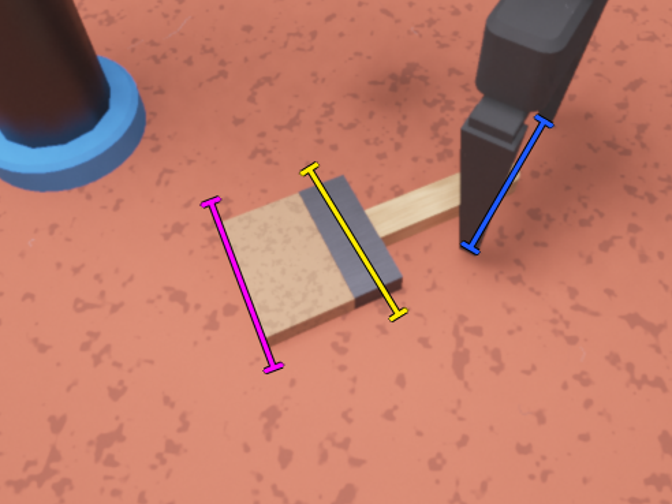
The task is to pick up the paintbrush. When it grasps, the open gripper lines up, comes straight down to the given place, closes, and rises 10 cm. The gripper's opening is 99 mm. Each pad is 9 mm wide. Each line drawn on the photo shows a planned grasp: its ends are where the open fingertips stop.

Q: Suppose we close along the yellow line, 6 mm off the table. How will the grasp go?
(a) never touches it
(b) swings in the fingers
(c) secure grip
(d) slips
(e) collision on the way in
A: c
